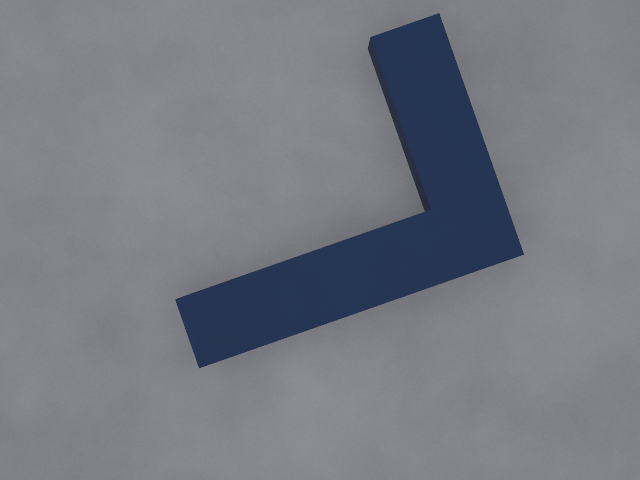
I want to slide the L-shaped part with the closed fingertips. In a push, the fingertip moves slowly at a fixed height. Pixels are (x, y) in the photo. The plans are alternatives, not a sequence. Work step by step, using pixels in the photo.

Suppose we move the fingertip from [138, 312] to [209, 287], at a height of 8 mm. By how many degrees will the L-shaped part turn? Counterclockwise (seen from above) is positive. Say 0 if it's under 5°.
Center of mass: [377, 220]
Looking along the push, its line passes 3 mm right of the center of mass.
That leaves almost no lever to turn it.
Answer: 0

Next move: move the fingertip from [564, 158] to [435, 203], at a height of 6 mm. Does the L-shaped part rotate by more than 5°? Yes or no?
Center of mass: [377, 220]
Looking along the push, its line passes 1 mm left of the center of mass.
That leaves almost no lever to turn it.
Answer: No

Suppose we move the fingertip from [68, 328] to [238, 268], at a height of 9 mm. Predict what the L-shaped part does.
Center of mass: [377, 220]
The line of the push goes through the center of mass.
That leaves almost no lever to turn it.
Answer: It slides along with almost no turn.
